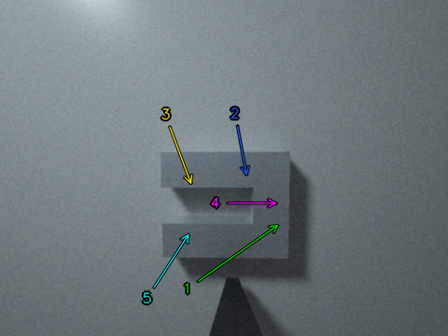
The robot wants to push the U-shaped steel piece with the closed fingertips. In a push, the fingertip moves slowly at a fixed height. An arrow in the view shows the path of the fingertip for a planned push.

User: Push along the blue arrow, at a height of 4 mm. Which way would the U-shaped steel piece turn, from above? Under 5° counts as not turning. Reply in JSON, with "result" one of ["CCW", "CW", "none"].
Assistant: {"result": "CW"}

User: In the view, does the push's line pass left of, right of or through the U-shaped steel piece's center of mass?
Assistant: Right of it

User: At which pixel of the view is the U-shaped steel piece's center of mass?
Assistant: [230, 202]

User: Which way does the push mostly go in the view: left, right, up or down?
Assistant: down

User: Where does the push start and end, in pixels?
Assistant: From [237, 125] to [246, 174]
